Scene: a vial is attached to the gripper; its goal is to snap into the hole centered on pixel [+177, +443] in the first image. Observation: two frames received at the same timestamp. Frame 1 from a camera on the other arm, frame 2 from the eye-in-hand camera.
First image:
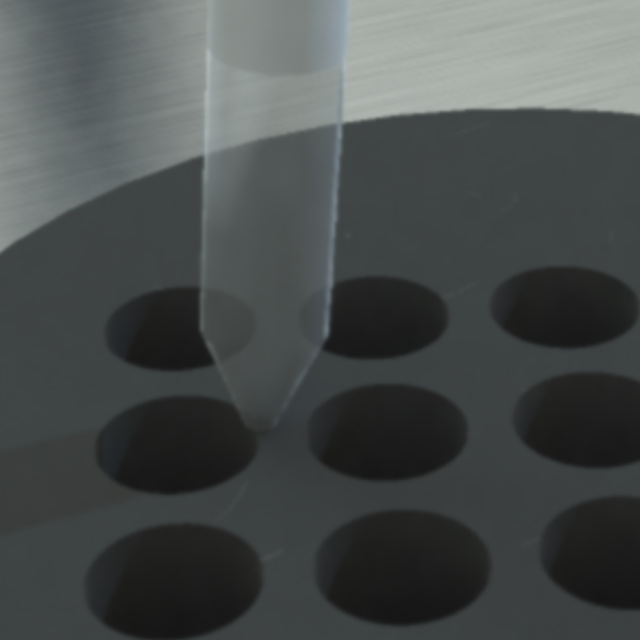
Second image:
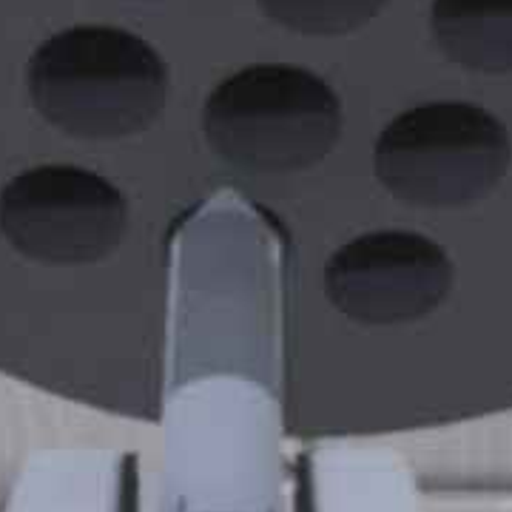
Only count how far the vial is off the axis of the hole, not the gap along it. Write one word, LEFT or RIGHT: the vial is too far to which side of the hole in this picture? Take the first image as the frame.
RIGHT
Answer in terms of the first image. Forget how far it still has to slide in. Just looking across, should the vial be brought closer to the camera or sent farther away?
closer
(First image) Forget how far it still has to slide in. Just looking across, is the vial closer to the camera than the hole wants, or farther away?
farther away
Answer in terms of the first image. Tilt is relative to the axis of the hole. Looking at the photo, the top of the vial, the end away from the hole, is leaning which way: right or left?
right
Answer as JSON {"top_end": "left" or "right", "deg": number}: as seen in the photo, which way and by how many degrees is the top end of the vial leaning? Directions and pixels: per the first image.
{"top_end": "right", "deg": 6}
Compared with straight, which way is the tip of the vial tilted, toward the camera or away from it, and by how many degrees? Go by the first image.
Toward the camera, 2°
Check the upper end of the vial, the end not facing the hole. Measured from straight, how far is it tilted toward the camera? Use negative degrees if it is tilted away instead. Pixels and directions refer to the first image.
-2°
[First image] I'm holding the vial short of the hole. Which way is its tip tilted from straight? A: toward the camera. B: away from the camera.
A
